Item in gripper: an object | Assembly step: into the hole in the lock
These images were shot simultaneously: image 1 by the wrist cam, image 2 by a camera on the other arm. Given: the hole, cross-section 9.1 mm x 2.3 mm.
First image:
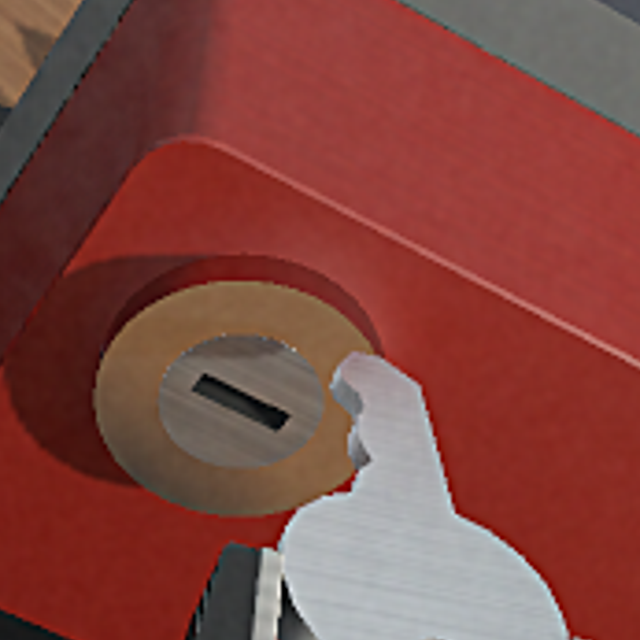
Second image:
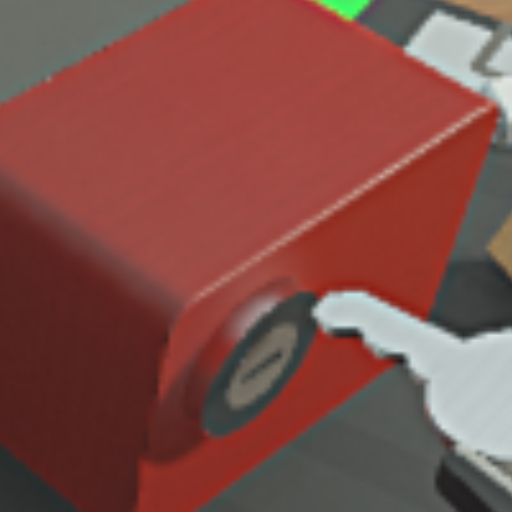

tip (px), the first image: (362, 364)
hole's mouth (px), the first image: (241, 402)
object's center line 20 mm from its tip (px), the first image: (396, 512)
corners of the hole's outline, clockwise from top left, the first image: (203, 372), (291, 414), (277, 432), (190, 390)
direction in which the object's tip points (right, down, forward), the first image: [-0.16, -0.31, 0.94]
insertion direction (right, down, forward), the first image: [-0.05, -0.39, 0.92]
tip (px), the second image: (321, 306)
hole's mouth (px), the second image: (262, 366)
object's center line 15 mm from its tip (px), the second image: (410, 350)
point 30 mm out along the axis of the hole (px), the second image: (423, 482)
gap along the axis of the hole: 4 mm
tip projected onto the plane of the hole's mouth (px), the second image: (302, 292)
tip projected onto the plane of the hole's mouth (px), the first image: (361, 337)

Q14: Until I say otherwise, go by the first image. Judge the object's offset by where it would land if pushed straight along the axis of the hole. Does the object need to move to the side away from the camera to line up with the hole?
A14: Yes

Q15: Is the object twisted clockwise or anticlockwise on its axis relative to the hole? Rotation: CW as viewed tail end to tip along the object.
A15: anticlockwise

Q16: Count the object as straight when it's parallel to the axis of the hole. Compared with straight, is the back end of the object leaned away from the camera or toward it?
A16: Toward the camera

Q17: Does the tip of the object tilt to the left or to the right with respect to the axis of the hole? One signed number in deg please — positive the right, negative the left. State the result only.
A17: -6

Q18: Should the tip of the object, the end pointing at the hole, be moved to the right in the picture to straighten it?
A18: Yes

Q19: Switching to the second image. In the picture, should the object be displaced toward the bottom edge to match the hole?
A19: Yes

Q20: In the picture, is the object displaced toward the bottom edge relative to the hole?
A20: No

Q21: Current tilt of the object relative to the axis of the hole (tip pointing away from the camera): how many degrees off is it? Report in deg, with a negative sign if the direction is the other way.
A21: 3

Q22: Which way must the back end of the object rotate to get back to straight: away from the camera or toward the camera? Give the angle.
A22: Away from the camera, 3°
